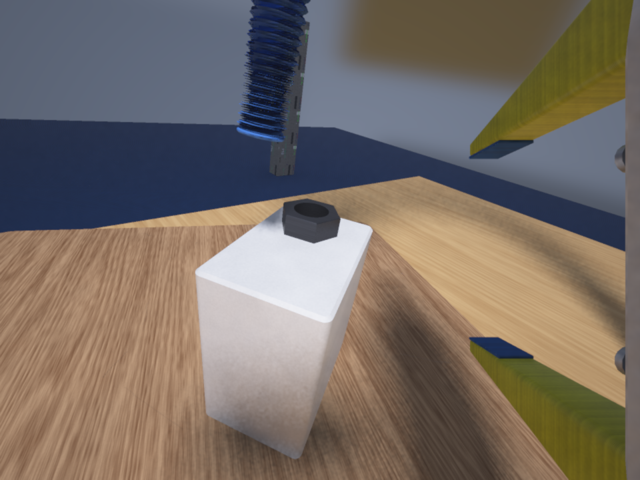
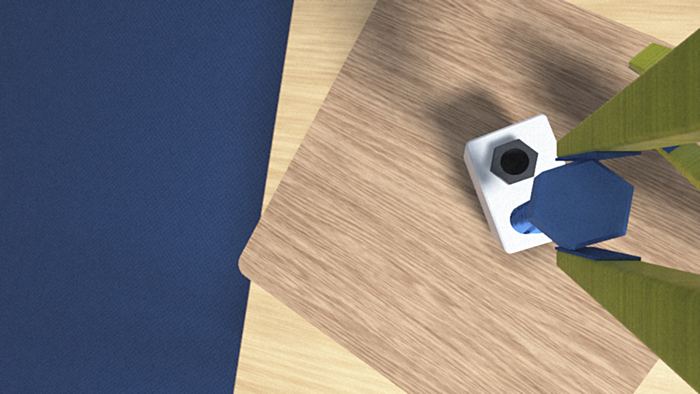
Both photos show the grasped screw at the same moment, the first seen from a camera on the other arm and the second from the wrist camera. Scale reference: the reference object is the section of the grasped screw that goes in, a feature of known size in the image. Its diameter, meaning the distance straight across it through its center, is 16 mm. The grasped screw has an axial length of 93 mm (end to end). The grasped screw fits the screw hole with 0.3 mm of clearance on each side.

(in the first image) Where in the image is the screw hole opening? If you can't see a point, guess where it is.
(311, 209)
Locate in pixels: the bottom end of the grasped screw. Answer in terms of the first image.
(260, 136)
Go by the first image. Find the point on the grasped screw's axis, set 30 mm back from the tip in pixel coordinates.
(276, 27)
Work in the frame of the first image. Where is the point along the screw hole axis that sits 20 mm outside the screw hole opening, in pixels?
(317, 167)
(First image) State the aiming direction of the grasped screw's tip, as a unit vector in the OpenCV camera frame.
[-0.23, 0.88, 0.40]
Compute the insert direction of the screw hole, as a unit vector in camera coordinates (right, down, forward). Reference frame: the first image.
[-0.14, 0.86, 0.49]
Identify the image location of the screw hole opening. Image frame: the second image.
(514, 161)
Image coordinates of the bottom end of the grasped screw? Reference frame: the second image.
(524, 219)
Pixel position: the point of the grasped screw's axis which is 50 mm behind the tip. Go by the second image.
(548, 212)
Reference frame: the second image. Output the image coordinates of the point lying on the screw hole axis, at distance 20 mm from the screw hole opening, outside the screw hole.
(519, 158)
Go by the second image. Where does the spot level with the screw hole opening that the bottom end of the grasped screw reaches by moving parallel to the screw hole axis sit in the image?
(515, 216)
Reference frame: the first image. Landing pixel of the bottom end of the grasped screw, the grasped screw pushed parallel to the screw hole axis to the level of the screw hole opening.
(256, 229)
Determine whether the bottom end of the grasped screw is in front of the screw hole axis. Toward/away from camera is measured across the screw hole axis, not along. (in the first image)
Yes
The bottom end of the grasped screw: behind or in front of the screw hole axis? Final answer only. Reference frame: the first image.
In front
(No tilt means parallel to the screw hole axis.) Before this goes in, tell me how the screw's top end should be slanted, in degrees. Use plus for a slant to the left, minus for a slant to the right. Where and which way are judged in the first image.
+5°
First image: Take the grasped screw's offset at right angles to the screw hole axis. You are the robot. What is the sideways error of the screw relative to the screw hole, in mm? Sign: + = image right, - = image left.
-22.2 mm
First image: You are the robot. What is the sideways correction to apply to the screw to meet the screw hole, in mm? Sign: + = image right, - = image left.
+22.2 mm
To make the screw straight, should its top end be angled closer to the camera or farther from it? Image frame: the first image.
It should be angled closer to the camera.
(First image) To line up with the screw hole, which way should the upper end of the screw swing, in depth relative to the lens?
Toward the lens
